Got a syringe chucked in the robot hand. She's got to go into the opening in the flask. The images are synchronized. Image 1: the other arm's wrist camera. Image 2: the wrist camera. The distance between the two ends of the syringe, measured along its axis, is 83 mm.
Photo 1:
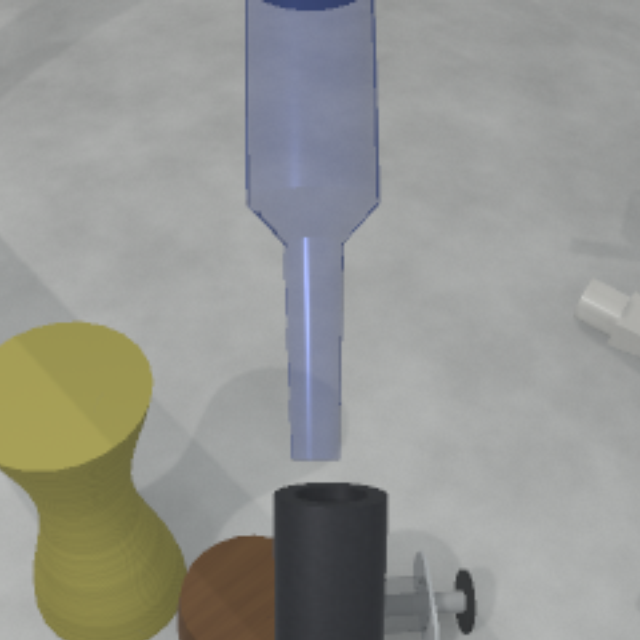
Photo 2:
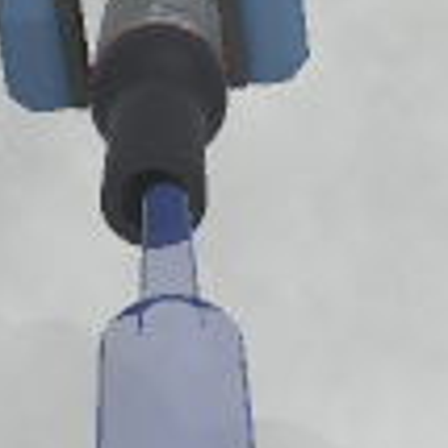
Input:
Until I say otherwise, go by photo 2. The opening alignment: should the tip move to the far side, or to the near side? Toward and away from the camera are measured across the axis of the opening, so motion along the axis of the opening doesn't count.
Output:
Far side
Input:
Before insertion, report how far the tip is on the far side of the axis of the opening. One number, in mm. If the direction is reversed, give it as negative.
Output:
-1.1
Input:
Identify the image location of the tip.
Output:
(165, 202)
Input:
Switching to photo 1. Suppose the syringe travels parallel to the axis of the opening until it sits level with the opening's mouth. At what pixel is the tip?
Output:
(315, 496)
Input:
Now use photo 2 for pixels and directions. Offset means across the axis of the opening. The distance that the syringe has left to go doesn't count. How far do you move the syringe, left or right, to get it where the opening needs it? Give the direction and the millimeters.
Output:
1.0 mm left
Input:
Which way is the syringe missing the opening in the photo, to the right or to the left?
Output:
It's missing it to the right.
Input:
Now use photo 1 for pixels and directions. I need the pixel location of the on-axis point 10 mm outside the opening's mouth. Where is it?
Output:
(332, 356)
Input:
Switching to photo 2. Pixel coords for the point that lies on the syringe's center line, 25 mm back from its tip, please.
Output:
(174, 418)
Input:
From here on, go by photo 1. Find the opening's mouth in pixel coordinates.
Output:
(331, 494)
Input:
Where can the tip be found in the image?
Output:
(315, 459)
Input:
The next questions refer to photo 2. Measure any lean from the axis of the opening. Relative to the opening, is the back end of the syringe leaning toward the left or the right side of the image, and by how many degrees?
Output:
Toward the right side, 2 degrees
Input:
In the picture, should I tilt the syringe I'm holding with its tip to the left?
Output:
No
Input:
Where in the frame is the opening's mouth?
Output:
(153, 201)
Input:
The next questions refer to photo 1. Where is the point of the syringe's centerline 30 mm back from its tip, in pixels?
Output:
(311, 58)
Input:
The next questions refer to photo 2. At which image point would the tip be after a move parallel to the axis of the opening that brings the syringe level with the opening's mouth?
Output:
(166, 188)
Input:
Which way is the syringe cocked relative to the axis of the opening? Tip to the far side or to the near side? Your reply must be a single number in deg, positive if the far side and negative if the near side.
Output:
-7
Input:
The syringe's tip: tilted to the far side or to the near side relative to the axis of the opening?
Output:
Near side
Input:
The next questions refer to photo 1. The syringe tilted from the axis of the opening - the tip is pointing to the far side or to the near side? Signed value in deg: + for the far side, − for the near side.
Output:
-8
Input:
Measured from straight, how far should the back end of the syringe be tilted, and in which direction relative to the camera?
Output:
8°, toward the camera
